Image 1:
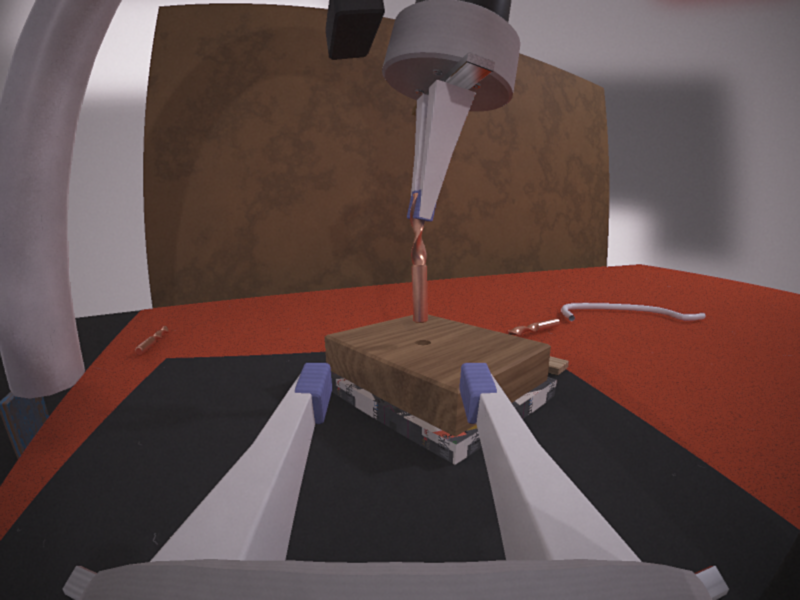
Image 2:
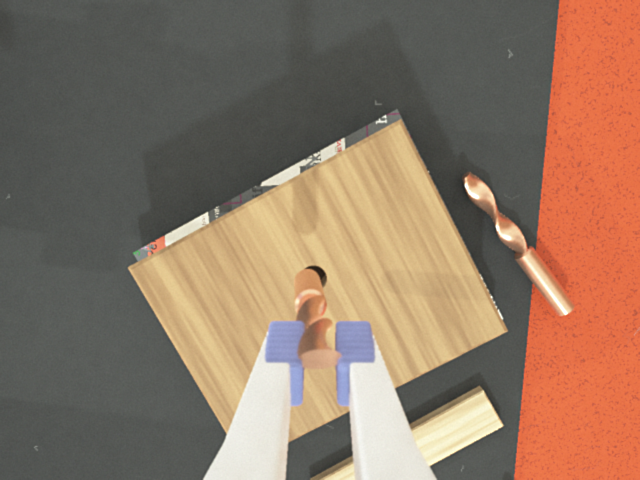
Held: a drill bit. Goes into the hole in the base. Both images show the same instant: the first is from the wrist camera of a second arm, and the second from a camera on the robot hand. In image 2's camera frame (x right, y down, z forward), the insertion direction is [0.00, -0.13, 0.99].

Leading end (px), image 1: (420, 321)
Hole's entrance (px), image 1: (422, 342)
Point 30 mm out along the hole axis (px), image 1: (422, 290)
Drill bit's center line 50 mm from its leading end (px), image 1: (418, 230)
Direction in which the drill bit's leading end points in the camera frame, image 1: [0.04, 0.99, 0.16]
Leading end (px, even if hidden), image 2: (307, 281)
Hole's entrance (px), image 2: (313, 278)
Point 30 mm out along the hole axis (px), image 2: (312, 300)
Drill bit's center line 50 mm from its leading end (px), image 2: (314, 326)
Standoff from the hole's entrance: 13.0 mm
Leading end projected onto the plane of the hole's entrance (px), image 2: (308, 273)
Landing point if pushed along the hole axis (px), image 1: (420, 343)

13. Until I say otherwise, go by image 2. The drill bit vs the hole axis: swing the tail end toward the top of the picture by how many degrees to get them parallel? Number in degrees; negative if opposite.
-1

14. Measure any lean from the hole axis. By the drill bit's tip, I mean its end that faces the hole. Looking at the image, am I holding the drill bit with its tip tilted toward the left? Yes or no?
Yes

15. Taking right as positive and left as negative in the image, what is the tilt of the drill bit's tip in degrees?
-3°

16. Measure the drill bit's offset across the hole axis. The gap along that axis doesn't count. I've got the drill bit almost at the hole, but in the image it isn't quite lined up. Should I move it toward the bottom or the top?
bottom

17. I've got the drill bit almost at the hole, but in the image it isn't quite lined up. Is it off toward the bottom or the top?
top
